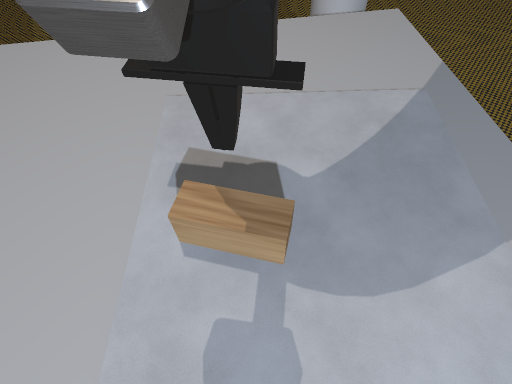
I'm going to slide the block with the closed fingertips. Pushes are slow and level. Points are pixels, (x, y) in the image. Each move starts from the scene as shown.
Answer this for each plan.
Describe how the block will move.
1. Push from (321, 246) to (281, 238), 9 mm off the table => It slides along with almost no turn.
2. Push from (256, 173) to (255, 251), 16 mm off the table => It slides, and turns clockwise by about 35° (seen from above).
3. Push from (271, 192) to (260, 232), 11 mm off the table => It slides, and turns clockwise by about 25° (seen from above).
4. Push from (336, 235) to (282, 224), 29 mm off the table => It slides along with almost no turn.
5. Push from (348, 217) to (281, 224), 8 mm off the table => It slides along with almost no turn.
